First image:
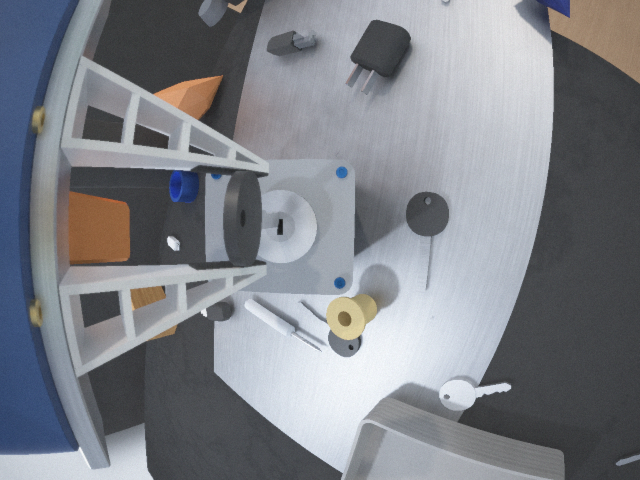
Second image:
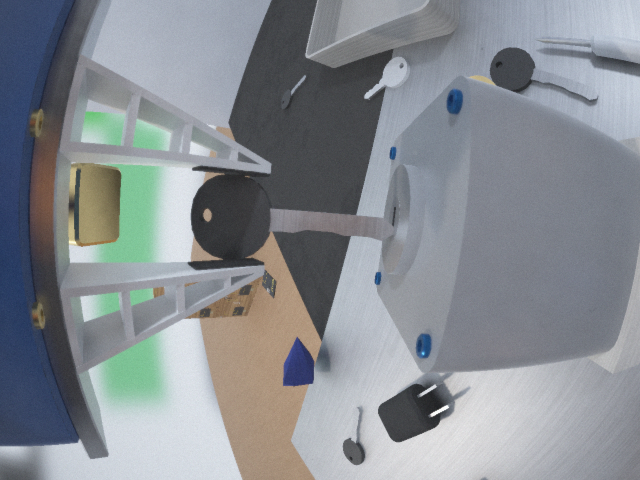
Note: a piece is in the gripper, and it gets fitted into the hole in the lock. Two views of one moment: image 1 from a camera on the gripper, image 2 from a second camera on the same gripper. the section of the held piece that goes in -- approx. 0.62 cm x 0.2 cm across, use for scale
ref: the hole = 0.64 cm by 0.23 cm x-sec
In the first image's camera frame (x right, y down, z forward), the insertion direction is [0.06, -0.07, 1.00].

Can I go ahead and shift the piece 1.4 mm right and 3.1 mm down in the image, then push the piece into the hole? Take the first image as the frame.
Yes. It's already straight, so go ahead.
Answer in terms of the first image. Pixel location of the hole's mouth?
(280, 226)
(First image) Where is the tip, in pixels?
(276, 219)
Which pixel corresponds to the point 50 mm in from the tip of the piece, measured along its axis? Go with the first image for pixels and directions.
(238, 218)
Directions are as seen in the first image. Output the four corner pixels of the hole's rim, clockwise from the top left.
(277, 218), (282, 218), (282, 234), (277, 234)
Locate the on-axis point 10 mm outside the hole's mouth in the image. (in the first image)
(275, 228)
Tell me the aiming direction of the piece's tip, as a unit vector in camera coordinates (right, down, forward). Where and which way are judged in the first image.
[0.05, -0.04, 1.00]
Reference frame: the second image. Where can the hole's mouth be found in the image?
(393, 218)
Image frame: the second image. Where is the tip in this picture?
(392, 230)
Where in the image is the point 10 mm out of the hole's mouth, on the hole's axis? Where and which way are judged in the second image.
(357, 214)
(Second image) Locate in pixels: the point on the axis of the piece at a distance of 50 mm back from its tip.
(211, 215)
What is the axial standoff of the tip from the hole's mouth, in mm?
0.2 mm
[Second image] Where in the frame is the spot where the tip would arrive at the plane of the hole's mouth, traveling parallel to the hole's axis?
(393, 230)
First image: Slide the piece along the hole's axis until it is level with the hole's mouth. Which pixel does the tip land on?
(276, 219)
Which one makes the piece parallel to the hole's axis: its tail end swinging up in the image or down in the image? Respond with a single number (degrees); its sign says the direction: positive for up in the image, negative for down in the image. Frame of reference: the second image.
2
